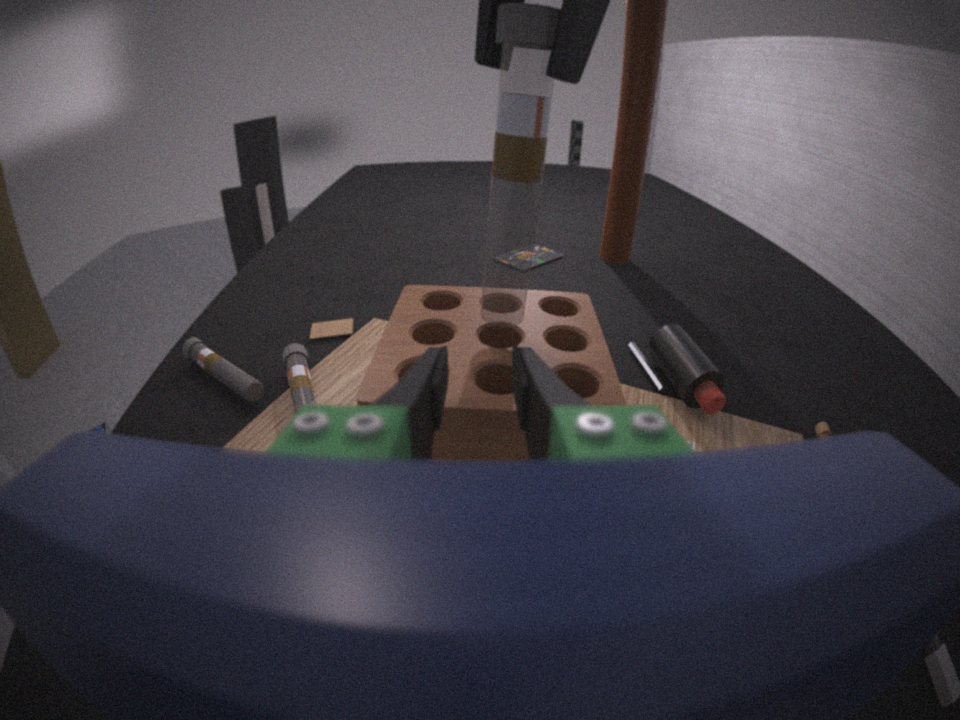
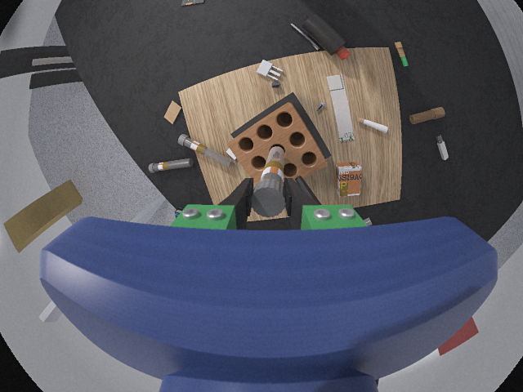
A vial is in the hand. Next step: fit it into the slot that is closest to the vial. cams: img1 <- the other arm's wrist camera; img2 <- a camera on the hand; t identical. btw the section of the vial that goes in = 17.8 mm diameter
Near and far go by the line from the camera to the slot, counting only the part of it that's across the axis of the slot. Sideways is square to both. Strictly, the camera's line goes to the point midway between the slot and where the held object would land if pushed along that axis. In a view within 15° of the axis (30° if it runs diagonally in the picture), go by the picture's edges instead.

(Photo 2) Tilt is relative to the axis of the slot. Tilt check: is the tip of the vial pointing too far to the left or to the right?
left
